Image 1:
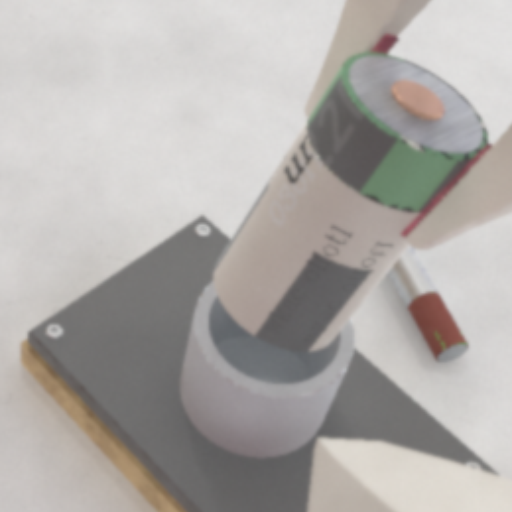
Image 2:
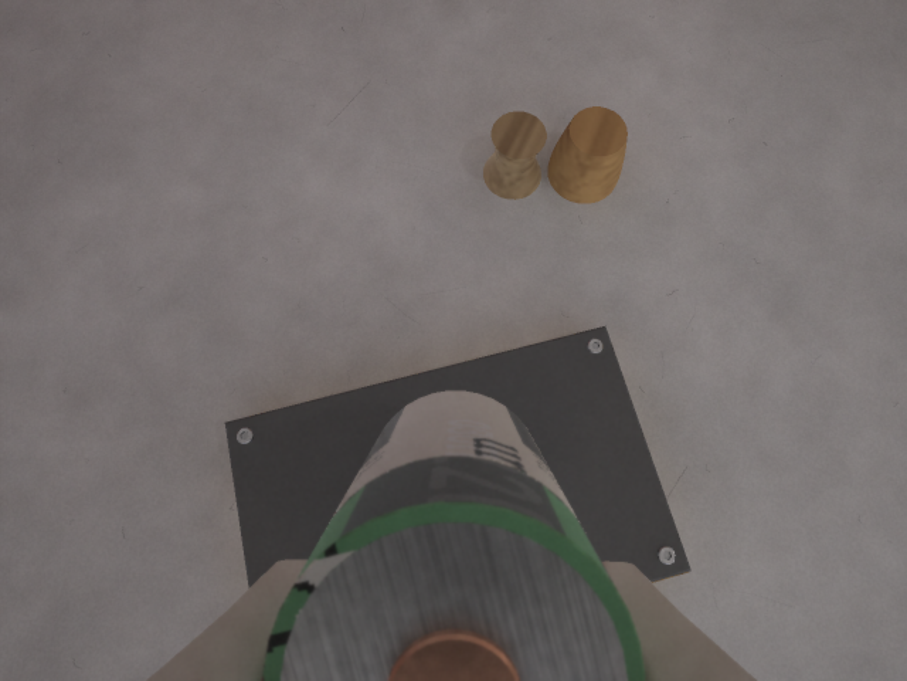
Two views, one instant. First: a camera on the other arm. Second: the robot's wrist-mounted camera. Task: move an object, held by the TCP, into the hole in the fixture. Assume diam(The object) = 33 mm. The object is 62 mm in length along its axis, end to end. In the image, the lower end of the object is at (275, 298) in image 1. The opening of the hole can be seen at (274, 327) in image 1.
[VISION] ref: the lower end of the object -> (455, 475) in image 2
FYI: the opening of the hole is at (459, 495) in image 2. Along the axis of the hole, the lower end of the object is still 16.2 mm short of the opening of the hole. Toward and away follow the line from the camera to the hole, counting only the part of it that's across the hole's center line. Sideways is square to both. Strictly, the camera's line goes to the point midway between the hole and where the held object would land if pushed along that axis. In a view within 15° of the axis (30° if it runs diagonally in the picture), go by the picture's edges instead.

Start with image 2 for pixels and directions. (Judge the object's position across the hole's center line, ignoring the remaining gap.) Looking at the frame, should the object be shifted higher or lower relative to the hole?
Lower
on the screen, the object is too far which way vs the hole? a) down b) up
b
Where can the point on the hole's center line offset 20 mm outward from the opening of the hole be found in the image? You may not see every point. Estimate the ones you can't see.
(460, 494)
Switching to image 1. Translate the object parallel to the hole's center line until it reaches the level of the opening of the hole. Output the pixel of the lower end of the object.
(264, 334)
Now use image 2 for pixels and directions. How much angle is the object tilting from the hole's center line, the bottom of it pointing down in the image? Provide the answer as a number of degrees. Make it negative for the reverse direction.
-20
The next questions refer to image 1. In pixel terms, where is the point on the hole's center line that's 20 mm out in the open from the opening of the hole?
(289, 281)
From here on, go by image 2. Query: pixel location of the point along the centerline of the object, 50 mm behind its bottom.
(454, 620)
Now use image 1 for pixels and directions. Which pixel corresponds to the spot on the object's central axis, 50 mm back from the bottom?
(386, 143)
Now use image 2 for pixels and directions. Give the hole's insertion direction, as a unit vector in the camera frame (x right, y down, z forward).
[0.00, 0.28, 0.96]
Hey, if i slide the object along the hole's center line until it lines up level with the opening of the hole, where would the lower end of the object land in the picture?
(455, 479)
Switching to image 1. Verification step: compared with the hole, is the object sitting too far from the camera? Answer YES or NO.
NO
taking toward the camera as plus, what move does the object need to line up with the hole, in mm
-3 mm
